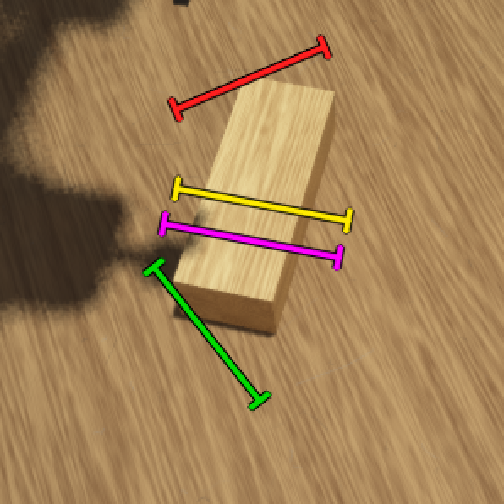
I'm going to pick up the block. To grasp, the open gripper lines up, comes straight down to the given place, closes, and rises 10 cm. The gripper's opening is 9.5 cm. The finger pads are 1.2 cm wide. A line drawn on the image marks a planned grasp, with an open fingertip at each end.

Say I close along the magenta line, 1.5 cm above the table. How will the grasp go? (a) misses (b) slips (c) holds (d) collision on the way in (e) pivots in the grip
c
